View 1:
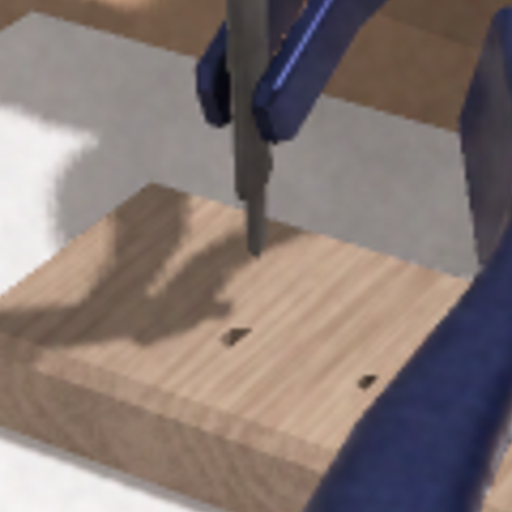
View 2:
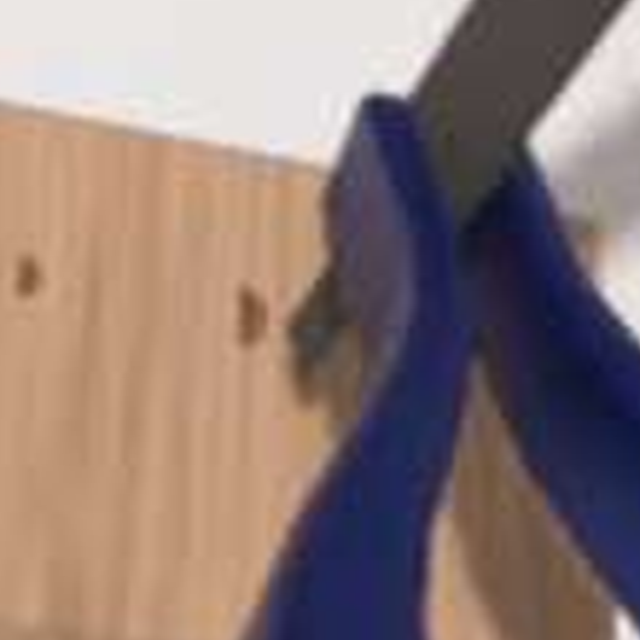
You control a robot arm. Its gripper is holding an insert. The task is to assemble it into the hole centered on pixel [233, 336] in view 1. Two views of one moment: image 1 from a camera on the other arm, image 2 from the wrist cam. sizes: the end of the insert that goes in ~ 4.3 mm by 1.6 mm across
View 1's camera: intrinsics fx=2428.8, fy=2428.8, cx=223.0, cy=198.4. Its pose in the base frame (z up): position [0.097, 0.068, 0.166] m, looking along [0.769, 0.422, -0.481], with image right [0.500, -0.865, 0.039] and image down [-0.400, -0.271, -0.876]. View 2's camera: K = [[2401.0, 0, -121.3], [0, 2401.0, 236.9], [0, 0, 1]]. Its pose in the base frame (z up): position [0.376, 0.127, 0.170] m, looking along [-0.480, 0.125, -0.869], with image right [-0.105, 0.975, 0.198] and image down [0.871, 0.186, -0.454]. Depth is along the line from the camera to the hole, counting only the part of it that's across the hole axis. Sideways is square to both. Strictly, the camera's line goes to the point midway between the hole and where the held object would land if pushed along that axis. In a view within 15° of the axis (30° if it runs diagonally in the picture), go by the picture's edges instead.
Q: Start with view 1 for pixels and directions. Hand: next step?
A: Tilt the insert's top 4.5° right and 6.8° farther from the camera, pivoting on its tip. Turn it 16.8° clockwise, as seen from its top. Shift the insert 2.1 mm left and 6.1 mm closer to the camera. Then guide it straight in.
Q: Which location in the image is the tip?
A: (256, 246)
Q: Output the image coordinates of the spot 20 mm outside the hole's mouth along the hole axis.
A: (240, 175)
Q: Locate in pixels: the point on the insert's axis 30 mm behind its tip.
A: (246, 12)
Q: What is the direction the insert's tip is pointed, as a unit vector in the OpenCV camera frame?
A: [0.04, 0.81, 0.58]
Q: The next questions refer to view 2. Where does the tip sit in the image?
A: (303, 353)
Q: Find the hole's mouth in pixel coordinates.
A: (252, 318)
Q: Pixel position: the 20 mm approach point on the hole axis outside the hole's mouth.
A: (356, 185)
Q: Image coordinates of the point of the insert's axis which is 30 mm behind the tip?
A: (494, 75)
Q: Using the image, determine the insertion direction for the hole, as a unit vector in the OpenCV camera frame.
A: [-0.20, 0.45, 0.87]
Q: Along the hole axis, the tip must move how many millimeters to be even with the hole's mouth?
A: 8.1 mm
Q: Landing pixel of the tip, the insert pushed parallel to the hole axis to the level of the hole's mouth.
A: (263, 401)
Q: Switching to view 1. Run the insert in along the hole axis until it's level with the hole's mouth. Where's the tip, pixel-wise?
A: (253, 308)
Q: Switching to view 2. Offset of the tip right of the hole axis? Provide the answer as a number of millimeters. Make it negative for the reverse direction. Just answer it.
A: 4.2
